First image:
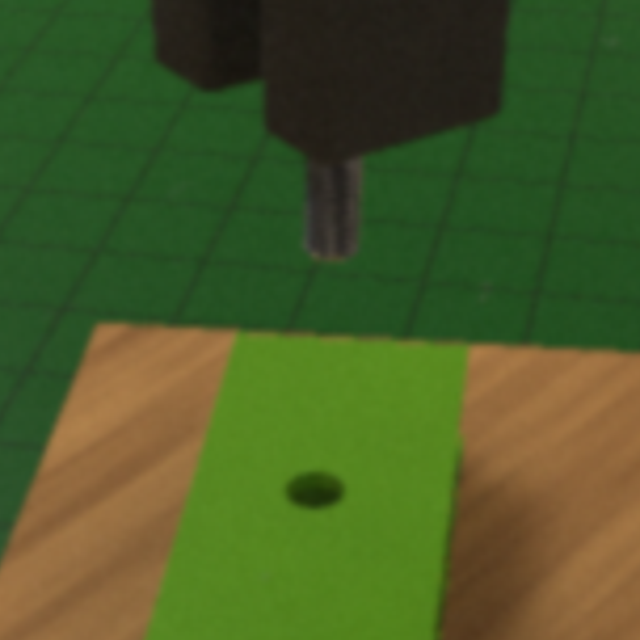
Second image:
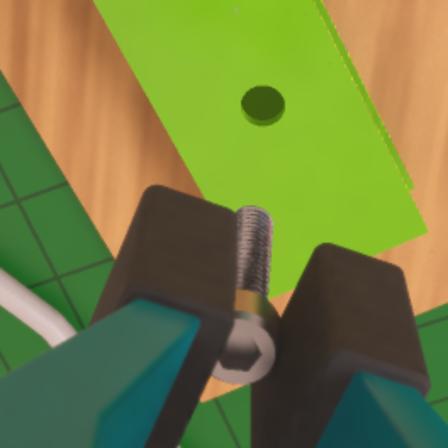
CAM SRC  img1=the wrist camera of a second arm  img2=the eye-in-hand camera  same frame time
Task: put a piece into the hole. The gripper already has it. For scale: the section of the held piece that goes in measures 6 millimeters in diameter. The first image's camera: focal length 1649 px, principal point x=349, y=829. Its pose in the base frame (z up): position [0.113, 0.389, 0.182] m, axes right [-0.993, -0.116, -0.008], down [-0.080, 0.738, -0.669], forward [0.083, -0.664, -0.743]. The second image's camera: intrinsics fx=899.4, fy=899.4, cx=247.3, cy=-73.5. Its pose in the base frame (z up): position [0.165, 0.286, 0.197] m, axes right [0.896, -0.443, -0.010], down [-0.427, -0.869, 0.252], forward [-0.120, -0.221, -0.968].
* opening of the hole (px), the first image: x=315, y=490
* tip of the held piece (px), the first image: x=331, y=247
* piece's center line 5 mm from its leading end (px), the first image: x=332, y=204
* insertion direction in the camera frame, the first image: [0.01, 0.67, 0.74]
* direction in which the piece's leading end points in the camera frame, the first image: [-0.03, 0.64, 0.77]
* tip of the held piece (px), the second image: x=251, y=224
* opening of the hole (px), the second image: x=262, y=106
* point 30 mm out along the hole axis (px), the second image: x=264, y=205
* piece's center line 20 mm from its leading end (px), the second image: x=240, y=324
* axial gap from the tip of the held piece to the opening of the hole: 31 mm
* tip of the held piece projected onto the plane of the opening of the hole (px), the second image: x=252, y=116
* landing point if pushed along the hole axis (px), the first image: x=335, y=486

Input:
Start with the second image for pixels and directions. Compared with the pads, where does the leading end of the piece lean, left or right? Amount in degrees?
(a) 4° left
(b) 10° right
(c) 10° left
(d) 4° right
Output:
d

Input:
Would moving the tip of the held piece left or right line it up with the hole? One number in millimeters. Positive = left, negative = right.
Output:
-2

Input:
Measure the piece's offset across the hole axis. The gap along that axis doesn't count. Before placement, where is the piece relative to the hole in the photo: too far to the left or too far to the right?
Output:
It's too far to the left.

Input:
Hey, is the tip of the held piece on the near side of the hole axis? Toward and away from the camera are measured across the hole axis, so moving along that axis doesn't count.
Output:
no

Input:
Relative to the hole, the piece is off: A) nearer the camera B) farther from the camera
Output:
B

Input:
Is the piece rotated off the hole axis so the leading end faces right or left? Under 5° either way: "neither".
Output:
neither

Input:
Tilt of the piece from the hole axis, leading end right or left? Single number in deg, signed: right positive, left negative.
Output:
3

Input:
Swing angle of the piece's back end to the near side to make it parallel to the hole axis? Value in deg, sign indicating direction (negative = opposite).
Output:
-1

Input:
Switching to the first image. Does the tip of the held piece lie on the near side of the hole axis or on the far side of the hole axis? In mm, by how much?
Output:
far side, 1 mm

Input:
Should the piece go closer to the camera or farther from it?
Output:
Closer
